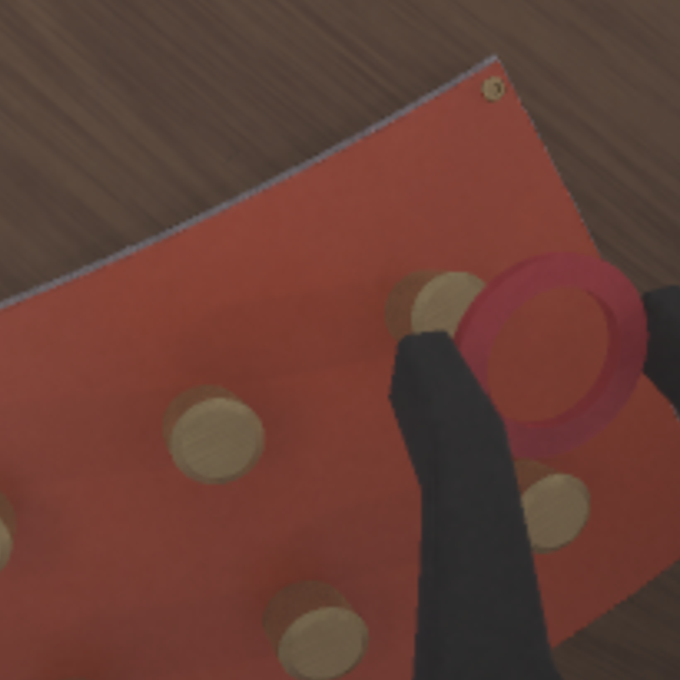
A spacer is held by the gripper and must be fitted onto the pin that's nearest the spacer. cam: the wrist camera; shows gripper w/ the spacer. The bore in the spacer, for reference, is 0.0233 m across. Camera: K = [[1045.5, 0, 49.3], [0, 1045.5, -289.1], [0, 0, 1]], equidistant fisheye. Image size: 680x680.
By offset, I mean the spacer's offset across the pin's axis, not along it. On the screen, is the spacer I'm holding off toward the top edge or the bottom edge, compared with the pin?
bottom

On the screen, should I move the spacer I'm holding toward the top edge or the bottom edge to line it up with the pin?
top

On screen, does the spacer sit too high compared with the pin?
No

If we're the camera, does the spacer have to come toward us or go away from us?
away from us

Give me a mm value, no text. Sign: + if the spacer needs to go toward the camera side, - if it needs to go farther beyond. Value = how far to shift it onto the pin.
-3.9

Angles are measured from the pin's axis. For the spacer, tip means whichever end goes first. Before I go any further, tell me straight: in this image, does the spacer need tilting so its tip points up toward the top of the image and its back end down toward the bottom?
No

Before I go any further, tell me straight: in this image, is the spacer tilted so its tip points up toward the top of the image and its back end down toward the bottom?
Yes

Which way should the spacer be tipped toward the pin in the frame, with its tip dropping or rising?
dropping
